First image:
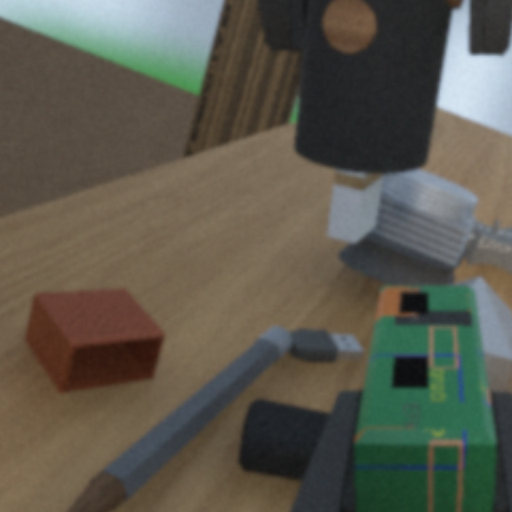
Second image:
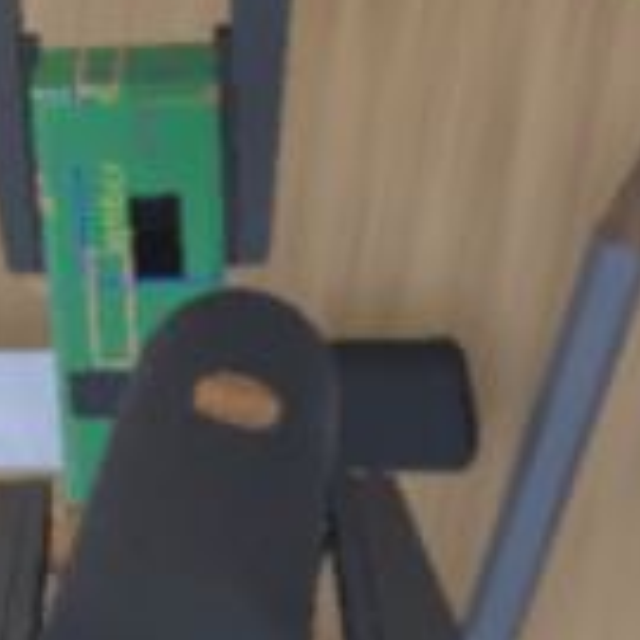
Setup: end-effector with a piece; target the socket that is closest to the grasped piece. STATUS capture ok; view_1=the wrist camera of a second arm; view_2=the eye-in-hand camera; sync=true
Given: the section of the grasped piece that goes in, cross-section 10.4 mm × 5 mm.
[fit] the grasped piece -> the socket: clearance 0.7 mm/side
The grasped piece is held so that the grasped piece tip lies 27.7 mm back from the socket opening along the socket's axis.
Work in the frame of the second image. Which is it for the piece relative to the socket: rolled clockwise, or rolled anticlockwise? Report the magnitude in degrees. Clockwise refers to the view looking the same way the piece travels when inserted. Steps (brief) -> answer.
Across its leading end, its midline runs from (225, 331) to (266, 342)
Matched to the socket, that would run from (224, 335) to (267, 337)
So it's rolled about 15° clockwise
Final answer: clockwise, 15°
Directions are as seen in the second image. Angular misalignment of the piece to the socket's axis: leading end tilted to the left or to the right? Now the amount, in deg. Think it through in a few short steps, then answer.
Leading end at (246, 336)
50 mm back along its center line: (179, 633)
If it were straight, that would be at (271, 638)
The difference has a component of 91.5 px to the left
At about 12.3 px/mm, that's 91.5 / 12.3 = 7.4 mm
Its back end leans asin(7.4 / 50) = 9° that way, so its leading end points to the right
Final answer: right, 9°
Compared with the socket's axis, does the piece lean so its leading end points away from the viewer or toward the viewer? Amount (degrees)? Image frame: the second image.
0°
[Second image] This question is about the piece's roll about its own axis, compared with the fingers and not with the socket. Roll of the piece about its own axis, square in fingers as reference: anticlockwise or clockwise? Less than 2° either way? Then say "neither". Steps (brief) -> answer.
Across its leading end, its midline runs from (225, 331) to (266, 342)
Square in the fingers, that would run from (224, 335) to (267, 337)
So it's rolled about 13° clockwise
Final answer: clockwise
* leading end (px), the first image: (352, 231)
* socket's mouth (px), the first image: (410, 370)
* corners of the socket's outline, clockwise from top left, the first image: (394, 355), (427, 355), (427, 387), (391, 387)
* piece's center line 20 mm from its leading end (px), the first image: (367, 118)
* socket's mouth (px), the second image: (156, 237)
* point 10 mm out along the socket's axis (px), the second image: (155, 273)
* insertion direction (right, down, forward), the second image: [-0.01, -0.35, 0.93]
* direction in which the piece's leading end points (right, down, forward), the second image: [0.14, -0.35, 0.93]
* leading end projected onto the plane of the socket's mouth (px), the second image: (237, 229)
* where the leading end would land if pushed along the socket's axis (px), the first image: (355, 372)
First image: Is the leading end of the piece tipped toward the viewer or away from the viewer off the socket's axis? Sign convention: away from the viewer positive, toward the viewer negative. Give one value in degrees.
1
